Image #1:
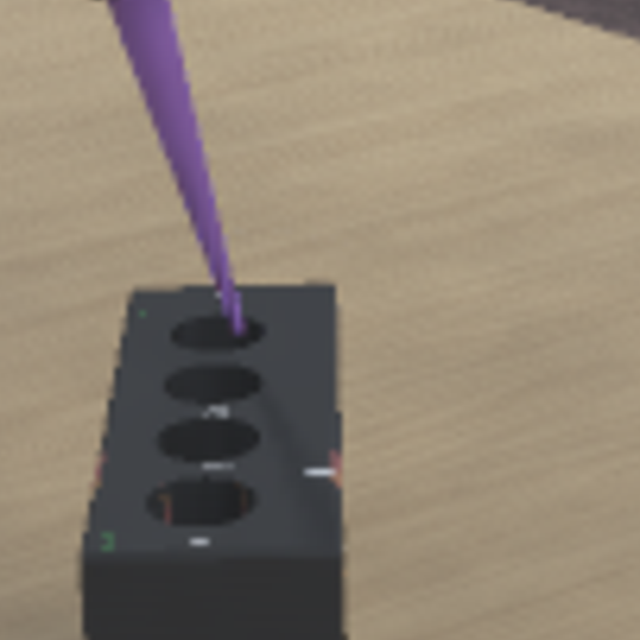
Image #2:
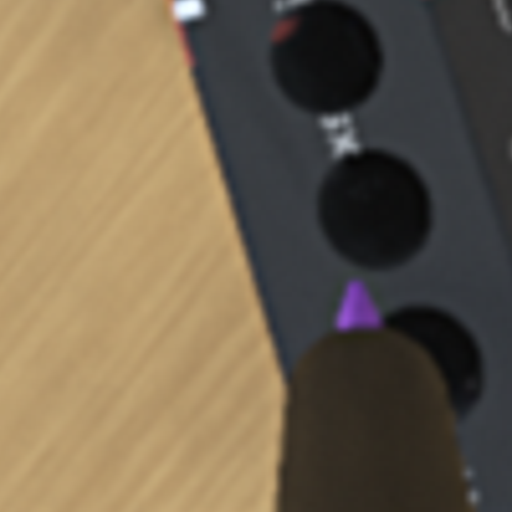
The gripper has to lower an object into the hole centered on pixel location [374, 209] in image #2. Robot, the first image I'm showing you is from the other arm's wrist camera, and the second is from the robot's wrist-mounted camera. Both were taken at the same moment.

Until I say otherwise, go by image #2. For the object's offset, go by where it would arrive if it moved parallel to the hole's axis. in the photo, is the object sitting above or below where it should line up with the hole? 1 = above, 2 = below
2
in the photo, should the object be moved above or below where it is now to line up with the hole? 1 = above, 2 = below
1
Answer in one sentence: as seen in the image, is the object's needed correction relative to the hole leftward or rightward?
Its needed correction is rightward.
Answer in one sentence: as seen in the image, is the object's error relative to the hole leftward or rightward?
Its error is leftward.
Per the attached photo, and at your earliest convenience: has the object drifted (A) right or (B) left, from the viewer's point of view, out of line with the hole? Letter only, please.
B
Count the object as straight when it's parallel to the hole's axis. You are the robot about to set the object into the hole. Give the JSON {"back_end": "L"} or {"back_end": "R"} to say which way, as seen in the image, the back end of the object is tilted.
{"back_end": "R"}
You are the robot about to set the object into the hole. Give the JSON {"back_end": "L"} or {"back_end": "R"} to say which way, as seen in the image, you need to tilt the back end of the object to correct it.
{"back_end": "L"}
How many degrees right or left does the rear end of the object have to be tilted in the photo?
13.9° left.
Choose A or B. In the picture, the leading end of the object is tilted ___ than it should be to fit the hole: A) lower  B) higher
A
